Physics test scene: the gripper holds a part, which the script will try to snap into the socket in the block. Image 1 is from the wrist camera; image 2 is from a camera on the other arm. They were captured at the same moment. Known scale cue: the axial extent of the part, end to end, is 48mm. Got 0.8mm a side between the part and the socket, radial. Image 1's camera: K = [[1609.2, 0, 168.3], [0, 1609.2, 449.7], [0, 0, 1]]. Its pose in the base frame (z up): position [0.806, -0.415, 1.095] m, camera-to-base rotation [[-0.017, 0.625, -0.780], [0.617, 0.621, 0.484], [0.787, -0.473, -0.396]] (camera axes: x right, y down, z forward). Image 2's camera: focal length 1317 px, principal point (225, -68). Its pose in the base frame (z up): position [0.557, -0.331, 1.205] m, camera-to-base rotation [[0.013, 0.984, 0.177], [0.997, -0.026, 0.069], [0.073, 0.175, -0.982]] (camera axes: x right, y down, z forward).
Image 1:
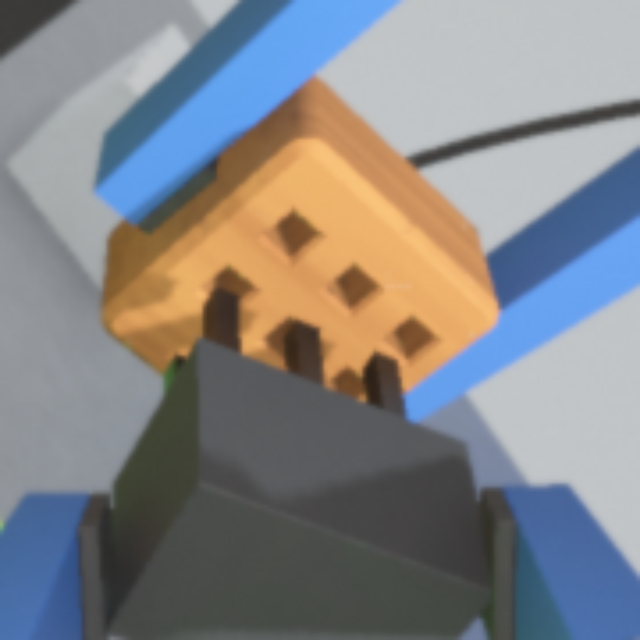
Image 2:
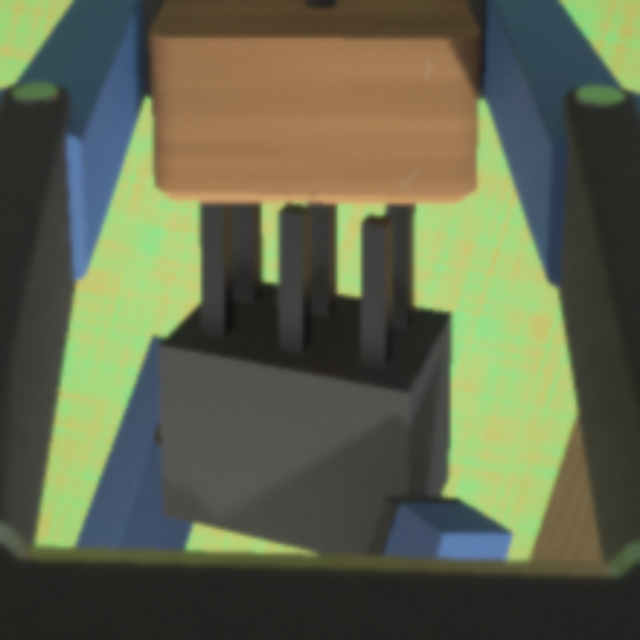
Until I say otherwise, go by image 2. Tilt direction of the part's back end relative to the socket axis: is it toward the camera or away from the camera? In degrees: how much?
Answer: 0.0°

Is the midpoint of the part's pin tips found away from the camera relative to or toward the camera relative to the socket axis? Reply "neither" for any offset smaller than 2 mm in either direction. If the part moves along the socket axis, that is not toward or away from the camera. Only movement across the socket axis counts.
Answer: Away

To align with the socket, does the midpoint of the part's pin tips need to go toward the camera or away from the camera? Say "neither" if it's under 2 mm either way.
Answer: Toward

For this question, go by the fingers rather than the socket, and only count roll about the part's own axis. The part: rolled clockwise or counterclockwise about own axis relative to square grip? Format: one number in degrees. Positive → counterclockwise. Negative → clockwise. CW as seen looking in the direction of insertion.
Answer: -28.6

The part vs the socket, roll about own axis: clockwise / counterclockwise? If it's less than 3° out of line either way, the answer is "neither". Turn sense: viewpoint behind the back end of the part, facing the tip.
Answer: Counterclockwise
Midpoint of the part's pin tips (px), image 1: (280, 366)
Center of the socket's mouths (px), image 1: (319, 316)
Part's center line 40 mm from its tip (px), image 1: (294, 566)
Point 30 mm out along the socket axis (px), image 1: (334, 452)
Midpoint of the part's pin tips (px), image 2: (308, 193)
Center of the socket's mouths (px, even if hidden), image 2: (321, 158)
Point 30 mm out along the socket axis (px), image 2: (321, 359)
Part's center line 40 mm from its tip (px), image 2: (309, 447)
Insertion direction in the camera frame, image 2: [-0.01, -0.99, -0.17]
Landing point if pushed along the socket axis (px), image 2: (308, 144)
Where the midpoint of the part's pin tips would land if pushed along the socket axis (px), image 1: (278, 335)

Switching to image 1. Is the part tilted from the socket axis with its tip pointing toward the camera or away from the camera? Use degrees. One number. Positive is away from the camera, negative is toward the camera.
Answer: 0.0
